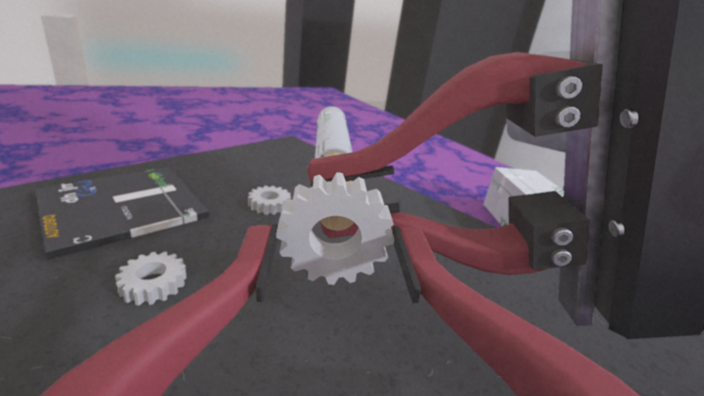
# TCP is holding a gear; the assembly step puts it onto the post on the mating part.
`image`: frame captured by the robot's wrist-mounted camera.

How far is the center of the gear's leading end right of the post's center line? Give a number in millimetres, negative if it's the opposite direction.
-1.1
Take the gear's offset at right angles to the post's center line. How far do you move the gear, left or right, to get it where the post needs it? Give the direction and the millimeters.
1.1 mm right
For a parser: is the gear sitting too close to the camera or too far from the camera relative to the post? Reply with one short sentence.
It is too far from the camera.
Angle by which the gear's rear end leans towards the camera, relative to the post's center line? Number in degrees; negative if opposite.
-1.5
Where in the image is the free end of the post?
(337, 213)
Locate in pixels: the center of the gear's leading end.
(334, 223)
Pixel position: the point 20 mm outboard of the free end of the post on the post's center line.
(339, 247)
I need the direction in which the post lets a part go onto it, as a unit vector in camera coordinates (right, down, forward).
[-0.01, -0.41, 0.91]
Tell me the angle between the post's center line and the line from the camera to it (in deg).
28.8
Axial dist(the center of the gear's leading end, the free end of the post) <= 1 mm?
yes
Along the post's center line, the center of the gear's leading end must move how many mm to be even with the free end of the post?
0.6 mm
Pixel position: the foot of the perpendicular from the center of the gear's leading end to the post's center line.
(337, 214)
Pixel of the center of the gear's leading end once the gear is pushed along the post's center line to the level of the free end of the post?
(334, 222)
